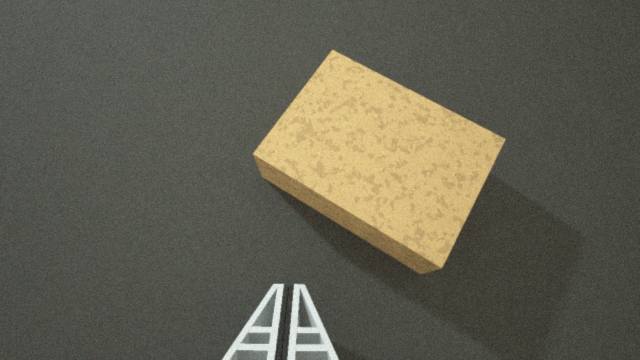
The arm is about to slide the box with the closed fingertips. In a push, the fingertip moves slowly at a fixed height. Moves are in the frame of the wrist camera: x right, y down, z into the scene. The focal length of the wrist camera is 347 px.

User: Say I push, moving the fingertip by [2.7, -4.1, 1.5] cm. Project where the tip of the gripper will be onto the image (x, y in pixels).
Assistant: [355, 189]

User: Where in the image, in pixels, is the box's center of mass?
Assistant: [375, 159]

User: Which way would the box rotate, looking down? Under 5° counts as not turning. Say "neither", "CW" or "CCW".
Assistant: neither

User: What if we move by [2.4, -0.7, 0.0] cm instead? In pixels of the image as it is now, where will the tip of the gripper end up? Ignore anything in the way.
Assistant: [352, 278]
